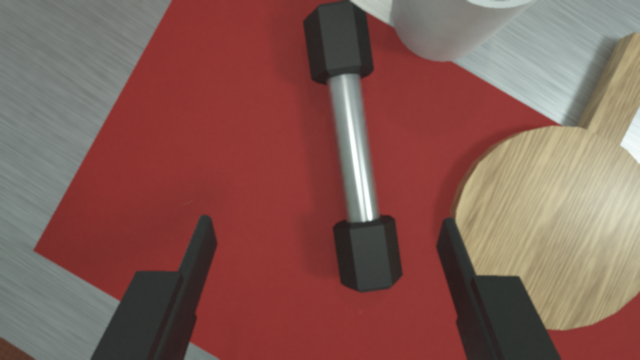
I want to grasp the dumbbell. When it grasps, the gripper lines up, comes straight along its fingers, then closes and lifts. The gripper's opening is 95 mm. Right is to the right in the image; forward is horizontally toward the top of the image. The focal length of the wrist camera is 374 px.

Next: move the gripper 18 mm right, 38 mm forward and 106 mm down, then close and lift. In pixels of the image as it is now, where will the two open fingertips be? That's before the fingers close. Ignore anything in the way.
(285, 152) and (420, 153)

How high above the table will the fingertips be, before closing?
20 mm

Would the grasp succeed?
Yes.
